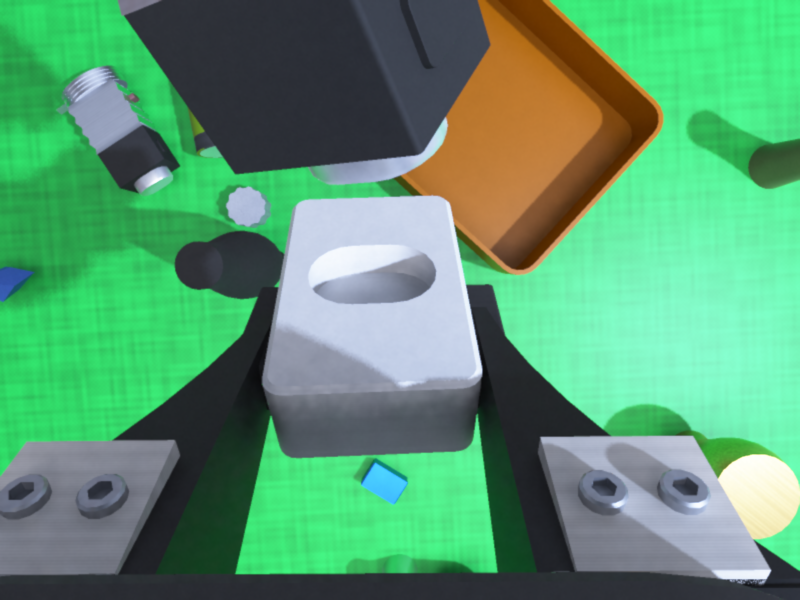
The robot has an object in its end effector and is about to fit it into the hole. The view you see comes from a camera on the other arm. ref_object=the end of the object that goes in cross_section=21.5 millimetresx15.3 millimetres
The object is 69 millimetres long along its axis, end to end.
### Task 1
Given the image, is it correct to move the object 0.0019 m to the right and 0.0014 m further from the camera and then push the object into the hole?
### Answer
Not yet. That move goes the wrong way. Swing the object's back end 22° to the right, pivoting on its tip. Twist it 28° anticlockwise, as seen from its back end. Move the object 0.0019 m to the left and 0.0014 m further from the camera. Then slide it straight in.
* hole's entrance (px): (372, 272)
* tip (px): (378, 150)
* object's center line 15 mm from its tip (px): (329, 49)
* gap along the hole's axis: 0.0232 m
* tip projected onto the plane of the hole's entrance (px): (383, 277)
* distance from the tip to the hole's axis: 0.0023 m
